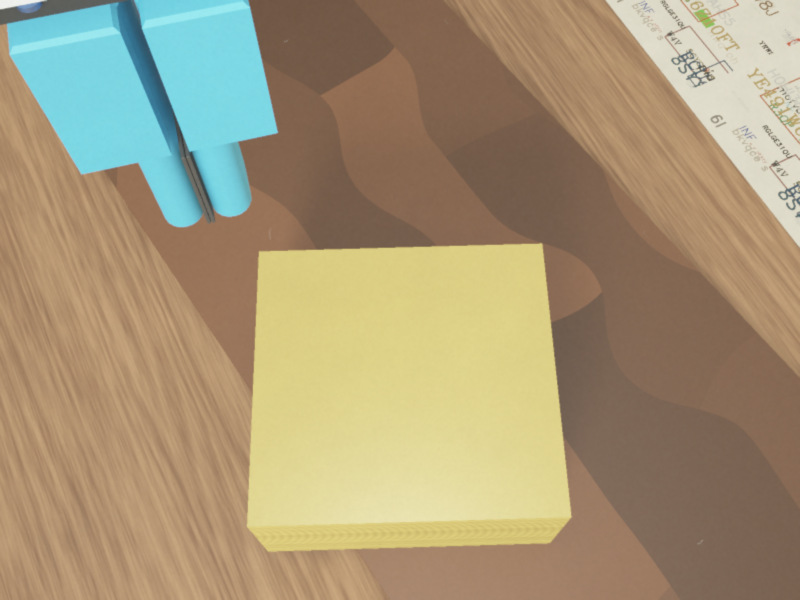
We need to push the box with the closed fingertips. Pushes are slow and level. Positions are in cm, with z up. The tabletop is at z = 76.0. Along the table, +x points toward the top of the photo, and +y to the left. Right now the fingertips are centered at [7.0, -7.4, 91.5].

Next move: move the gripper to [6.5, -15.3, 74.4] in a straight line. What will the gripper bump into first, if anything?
The box
